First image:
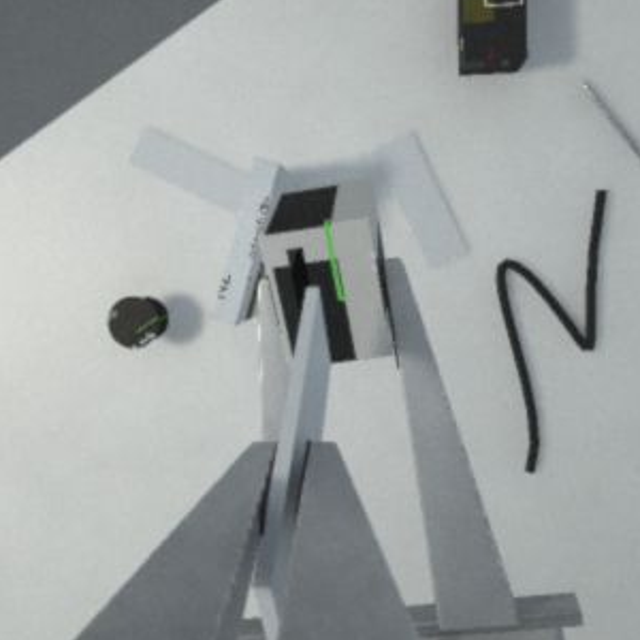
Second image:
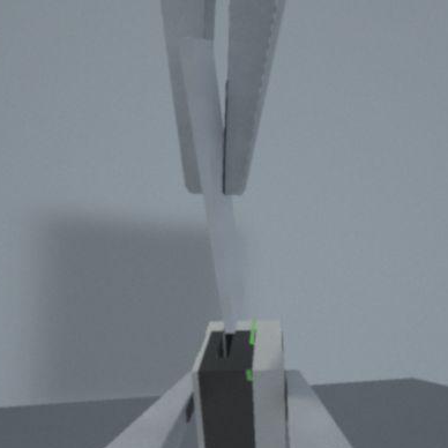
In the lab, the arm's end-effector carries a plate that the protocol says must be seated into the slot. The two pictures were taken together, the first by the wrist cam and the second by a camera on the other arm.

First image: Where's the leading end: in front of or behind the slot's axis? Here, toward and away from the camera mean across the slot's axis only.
Behind
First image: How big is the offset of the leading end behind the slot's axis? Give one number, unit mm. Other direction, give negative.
2.5
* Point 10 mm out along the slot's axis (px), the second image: (224,316)
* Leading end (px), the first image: (319,327)
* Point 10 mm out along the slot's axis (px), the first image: (300,308)
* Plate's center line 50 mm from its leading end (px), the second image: (216,178)
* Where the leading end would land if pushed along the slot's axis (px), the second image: (237,345)
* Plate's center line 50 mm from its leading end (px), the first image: (298,469)
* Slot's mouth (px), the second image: (226,340)
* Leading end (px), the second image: (235,312)
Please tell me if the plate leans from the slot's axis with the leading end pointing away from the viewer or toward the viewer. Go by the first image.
Toward
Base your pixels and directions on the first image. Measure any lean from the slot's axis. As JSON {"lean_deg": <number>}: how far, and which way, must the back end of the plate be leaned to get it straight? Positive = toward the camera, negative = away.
{"lean_deg": 11}
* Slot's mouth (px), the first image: (303,293)
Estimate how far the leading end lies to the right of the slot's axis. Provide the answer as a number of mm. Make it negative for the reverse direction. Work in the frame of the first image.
6.0
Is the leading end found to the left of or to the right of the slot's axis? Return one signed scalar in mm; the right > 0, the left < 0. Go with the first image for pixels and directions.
6.0
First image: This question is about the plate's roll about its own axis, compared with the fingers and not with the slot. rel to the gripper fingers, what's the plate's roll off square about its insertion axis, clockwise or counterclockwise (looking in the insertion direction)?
counterclockwise
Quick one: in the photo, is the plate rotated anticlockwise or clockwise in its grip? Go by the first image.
It's rotated anticlockwise in its grip.
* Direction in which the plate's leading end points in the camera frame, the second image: [0.07, 0.86, 0.50]
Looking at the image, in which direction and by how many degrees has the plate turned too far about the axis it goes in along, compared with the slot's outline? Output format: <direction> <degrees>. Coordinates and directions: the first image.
clockwise 4
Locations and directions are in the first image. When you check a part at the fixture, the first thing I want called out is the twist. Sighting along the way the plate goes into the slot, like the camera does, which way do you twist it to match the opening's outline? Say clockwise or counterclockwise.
counterclockwise
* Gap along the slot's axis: 13.6 mm
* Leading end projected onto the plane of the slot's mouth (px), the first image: (322,305)
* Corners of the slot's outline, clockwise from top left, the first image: (285,249), (302,247), (320,335), (305,338)
